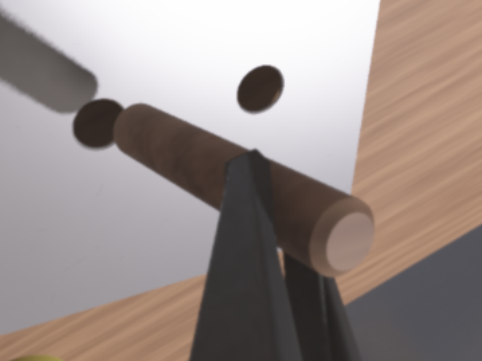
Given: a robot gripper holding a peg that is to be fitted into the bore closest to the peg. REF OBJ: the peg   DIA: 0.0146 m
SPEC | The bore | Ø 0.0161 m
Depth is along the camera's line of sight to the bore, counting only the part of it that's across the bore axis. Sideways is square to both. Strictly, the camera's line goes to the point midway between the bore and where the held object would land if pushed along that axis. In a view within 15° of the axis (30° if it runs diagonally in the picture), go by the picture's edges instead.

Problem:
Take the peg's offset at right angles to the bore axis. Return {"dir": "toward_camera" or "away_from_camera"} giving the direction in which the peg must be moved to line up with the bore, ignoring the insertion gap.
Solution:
{"dir": "away_from_camera"}
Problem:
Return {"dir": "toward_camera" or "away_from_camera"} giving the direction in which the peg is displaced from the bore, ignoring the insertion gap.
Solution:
{"dir": "toward_camera"}
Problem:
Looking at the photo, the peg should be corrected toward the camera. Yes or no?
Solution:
No
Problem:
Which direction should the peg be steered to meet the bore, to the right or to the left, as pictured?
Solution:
It should be steered to the left.
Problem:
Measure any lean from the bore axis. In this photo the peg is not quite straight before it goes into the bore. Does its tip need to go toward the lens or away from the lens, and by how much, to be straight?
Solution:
Toward the lens, 8°
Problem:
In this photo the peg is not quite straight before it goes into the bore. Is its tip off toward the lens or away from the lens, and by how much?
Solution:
Away from the lens, 8°
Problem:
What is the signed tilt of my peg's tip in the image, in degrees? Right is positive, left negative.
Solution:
-12°
